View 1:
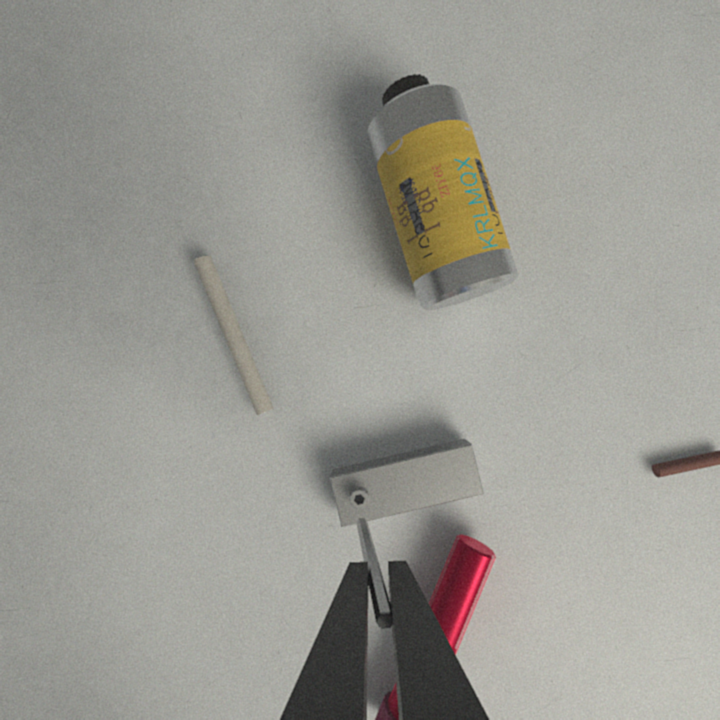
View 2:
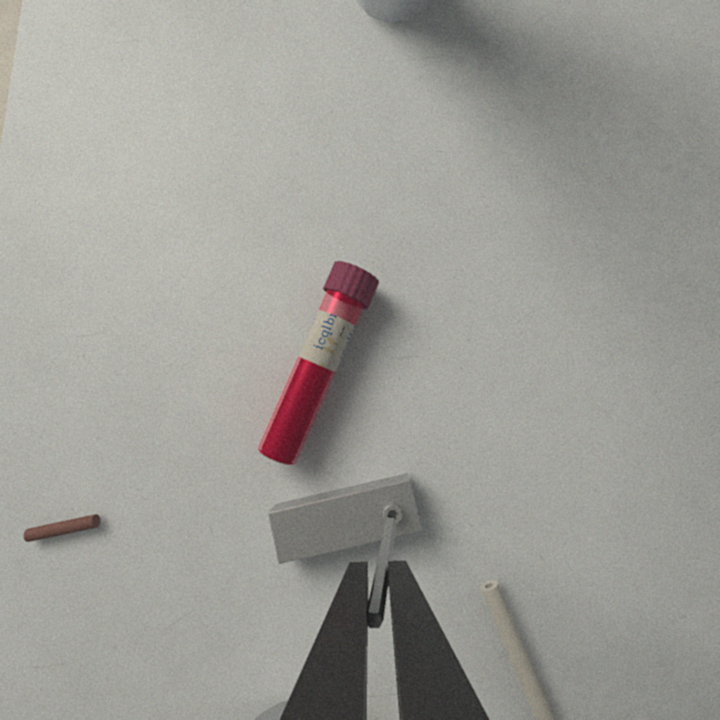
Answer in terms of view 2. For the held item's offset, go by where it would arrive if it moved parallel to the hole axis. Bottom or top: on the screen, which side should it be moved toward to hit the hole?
bottom
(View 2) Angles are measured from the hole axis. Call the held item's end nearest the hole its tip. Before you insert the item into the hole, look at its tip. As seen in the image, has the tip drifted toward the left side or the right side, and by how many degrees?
The right side, 5 degrees
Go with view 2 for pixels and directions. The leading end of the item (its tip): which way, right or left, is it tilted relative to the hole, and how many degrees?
Right, 5°
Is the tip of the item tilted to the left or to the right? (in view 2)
The tip is tilted to the right.
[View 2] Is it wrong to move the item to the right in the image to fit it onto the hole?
No
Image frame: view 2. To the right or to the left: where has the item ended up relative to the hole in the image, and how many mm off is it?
To the left, 1.6 mm
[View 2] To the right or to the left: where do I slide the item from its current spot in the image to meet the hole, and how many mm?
To the right, 1.6 mm
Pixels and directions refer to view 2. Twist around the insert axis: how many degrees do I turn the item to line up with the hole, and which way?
11°, counterclockwise
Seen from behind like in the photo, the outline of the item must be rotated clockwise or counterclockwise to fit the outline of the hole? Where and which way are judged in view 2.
counterclockwise
